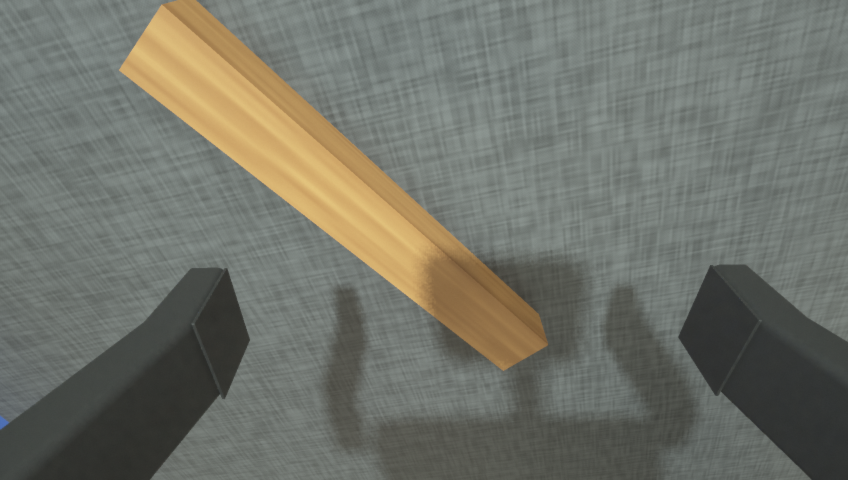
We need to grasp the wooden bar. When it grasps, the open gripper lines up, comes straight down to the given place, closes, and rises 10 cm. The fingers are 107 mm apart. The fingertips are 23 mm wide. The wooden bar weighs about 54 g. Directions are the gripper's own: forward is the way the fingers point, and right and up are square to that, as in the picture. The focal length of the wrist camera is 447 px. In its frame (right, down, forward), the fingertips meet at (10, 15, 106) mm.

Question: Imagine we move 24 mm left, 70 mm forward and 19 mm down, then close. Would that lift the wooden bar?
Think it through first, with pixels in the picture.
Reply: Open fingertips: (251, 218) and (526, 216)
Their height above the table: 8 mm
Way in: clear.
The fingers overlap it by 12 mm from their tips.
Width at the pads: 53 mm
Once gripped, the pads press on it head-on.
Weight: about 54 g
Center of mass: (378, 221), 1 mm horizontally from the middle of where it's gripped
The pads can hold that.
Answer: Yes

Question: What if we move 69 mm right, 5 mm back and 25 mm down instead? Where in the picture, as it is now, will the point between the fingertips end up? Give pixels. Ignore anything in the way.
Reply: (729, 388)

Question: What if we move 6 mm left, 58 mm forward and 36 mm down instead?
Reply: (435, 271)

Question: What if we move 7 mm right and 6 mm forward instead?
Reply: (492, 288)

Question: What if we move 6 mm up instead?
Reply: (467, 284)

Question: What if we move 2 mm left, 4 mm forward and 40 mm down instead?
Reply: (450, 397)

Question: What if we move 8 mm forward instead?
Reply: (463, 283)

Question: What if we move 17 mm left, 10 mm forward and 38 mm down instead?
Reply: (402, 375)

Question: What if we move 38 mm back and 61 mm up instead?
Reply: (535, 79)
